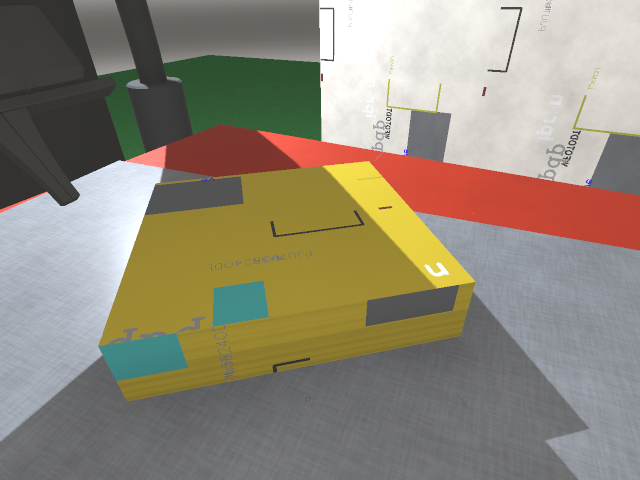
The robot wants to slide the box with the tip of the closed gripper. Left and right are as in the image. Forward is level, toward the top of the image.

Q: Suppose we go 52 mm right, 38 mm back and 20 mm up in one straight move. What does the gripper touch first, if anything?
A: Nothing
